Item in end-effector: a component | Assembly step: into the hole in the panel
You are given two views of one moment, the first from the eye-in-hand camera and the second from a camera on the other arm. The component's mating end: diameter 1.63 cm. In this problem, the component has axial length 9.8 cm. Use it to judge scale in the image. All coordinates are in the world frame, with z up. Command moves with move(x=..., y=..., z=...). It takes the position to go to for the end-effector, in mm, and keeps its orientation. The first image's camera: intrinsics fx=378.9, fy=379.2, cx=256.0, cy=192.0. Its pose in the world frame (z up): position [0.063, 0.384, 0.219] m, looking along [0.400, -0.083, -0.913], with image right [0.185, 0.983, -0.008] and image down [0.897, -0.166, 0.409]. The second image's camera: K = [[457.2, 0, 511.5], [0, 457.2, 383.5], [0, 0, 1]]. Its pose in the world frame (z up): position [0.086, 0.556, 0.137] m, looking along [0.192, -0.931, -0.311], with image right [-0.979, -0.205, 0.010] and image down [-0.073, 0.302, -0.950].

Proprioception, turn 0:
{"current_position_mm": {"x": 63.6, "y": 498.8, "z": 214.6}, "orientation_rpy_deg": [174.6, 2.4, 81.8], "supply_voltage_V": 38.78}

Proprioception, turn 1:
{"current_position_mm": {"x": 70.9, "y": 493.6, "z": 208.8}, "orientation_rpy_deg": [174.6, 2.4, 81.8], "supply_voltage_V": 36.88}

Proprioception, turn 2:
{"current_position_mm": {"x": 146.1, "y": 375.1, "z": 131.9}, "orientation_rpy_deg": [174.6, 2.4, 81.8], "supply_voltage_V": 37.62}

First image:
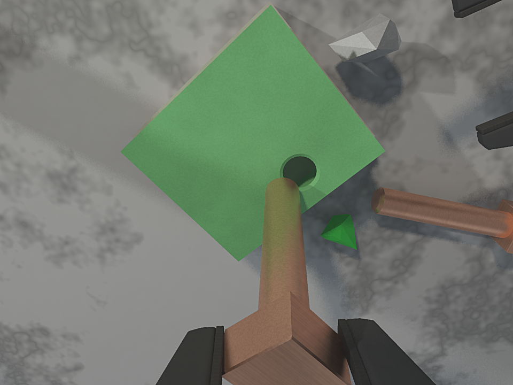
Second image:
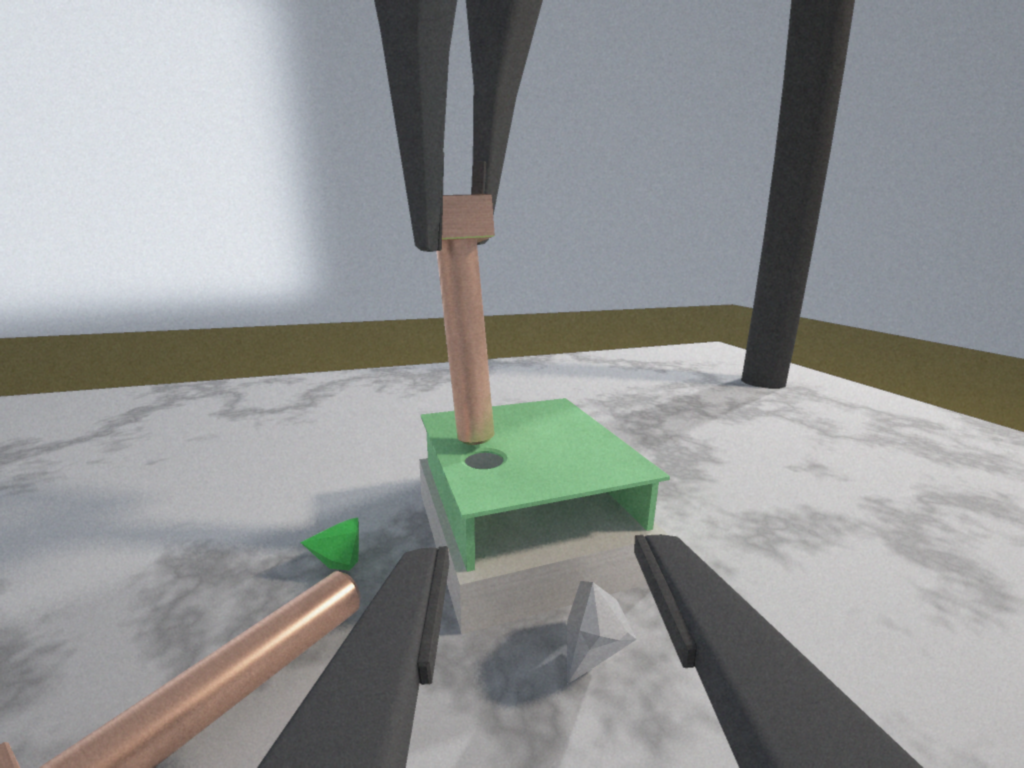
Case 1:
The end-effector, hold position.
move(x=146.1, y=375.1, z=131.9)
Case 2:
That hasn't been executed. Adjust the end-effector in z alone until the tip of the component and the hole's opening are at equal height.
move(x=146.1, y=375.1, z=128.7)
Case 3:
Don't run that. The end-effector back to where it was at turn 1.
move(x=70.9, y=493.6, z=208.8)
